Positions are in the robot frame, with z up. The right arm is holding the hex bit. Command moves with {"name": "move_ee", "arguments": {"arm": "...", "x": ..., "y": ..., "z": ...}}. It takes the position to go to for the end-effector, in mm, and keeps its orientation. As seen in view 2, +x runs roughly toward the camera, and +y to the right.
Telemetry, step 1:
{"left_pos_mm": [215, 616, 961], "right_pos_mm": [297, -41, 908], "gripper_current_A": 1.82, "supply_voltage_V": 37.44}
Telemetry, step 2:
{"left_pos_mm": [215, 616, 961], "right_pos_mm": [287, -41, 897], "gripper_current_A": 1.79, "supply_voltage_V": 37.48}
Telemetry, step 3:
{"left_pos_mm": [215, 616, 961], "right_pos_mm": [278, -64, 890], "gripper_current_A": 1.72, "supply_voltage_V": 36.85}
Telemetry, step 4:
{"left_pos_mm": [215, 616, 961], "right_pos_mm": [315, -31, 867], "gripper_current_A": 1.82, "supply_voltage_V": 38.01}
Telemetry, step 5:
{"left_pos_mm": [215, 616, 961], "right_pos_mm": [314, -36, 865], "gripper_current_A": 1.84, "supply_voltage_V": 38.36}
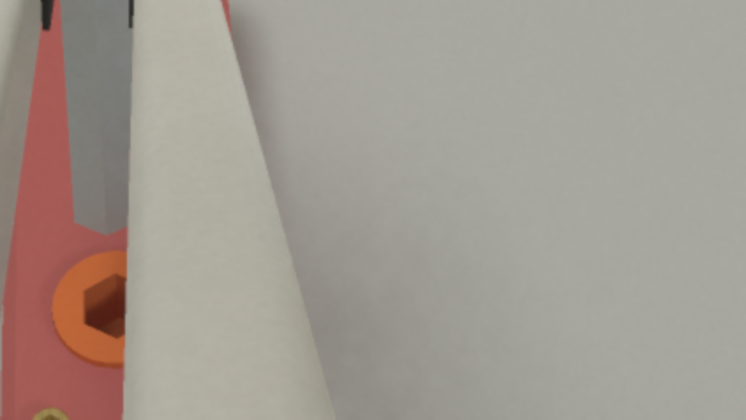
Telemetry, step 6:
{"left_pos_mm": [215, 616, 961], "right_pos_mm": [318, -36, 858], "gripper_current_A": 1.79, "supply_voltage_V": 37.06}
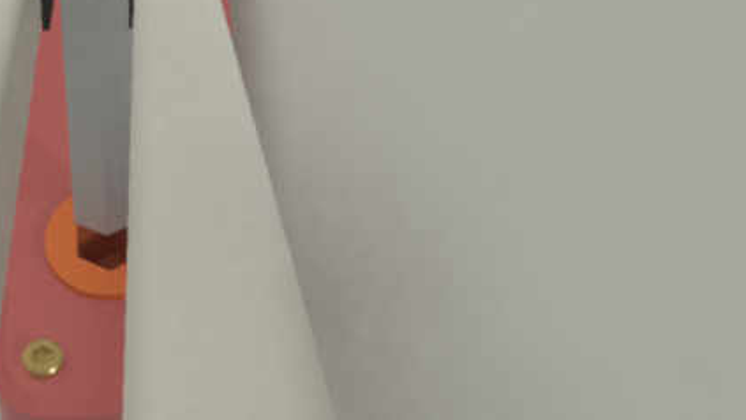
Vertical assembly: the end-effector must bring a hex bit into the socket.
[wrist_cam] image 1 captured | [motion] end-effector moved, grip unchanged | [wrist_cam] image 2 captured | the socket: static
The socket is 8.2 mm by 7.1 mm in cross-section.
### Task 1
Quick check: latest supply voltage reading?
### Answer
37.06 V
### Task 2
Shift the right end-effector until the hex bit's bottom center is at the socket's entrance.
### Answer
{"name": "move_ee", "arguments": {"arm": "right", "x": 318, "y": -36, "z": 853}}
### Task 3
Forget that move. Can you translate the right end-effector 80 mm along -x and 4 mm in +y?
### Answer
{"name": "move_ee", "arguments": {"arm": "right", "x": 238, "y": -32, "z": 858}}
